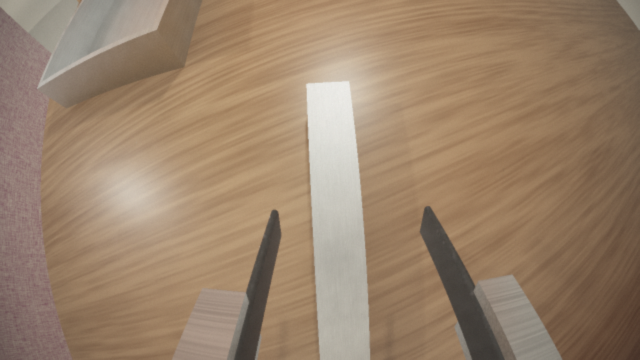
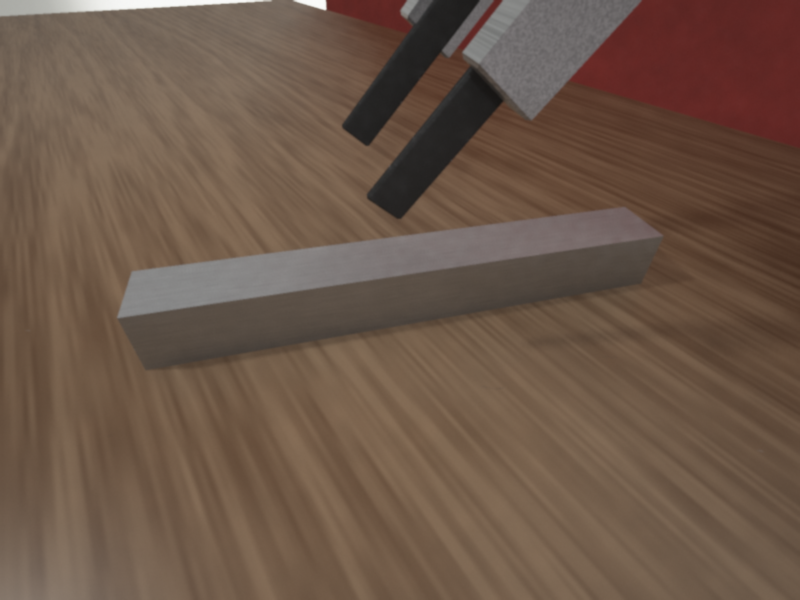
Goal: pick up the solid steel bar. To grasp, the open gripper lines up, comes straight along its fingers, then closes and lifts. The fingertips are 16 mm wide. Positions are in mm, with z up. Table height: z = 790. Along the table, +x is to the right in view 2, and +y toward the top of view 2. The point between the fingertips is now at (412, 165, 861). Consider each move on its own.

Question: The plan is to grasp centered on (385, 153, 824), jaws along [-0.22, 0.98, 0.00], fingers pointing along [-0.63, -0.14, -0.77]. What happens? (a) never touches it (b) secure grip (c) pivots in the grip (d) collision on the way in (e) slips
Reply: e

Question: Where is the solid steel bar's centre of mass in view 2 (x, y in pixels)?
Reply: (415, 278)

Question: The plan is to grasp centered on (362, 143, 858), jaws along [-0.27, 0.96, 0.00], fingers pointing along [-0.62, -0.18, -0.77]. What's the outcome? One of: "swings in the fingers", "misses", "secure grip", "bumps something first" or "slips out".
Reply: misses

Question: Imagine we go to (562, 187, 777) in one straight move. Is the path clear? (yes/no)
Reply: no
